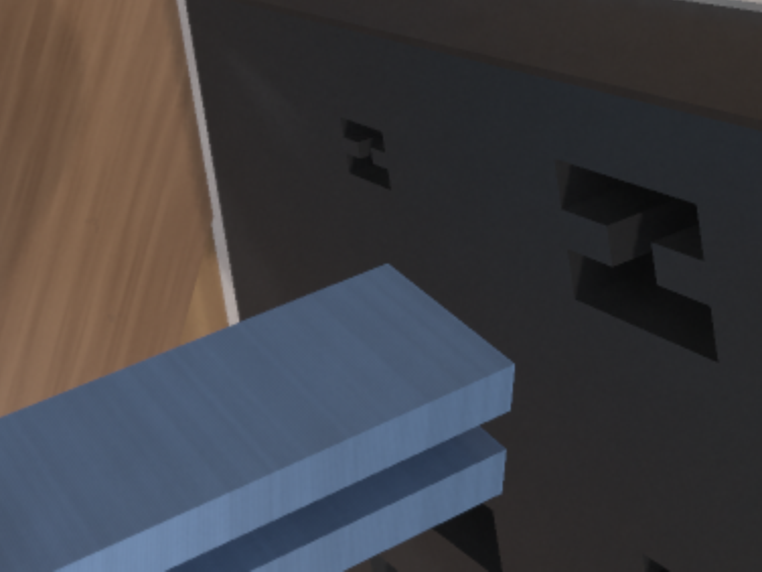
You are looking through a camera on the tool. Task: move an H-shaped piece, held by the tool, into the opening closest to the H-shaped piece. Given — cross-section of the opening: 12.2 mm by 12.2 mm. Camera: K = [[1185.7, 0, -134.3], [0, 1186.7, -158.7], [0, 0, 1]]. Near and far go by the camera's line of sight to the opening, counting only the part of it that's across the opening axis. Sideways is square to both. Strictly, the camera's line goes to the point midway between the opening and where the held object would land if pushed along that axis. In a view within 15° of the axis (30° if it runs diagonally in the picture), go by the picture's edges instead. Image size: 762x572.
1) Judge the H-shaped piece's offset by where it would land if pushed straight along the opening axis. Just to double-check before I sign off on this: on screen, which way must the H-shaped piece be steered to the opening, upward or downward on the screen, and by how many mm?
Upward, 3 mm

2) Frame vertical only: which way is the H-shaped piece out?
Toward the bottom

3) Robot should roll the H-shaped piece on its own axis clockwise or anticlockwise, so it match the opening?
anticlockwise

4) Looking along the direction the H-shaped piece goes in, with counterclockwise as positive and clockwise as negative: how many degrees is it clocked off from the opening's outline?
-16°

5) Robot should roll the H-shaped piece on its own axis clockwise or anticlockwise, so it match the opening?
anticlockwise

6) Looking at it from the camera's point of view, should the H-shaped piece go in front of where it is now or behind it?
front

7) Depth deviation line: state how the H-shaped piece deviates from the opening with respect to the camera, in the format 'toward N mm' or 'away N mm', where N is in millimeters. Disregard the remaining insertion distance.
away 6 mm
